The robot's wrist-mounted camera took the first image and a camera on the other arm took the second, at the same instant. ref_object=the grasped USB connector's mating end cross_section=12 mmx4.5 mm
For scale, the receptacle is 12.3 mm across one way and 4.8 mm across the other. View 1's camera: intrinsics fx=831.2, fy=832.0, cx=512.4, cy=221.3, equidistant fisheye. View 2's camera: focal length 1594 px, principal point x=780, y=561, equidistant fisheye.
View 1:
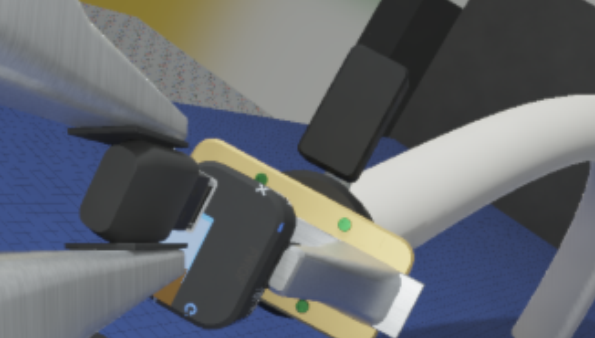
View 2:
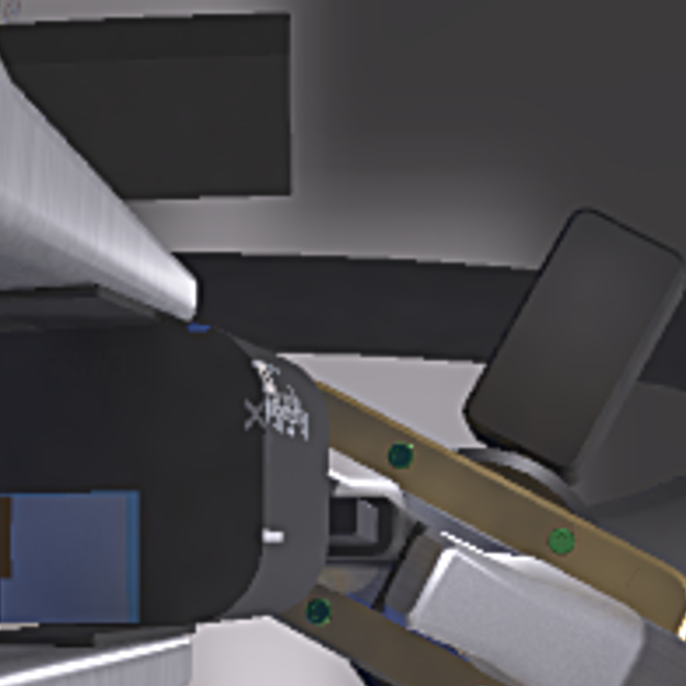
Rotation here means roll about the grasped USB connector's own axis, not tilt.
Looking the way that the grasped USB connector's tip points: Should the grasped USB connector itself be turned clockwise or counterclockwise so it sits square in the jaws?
Counterclockwise
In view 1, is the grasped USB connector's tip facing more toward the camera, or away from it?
Away
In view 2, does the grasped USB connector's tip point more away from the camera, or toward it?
Toward
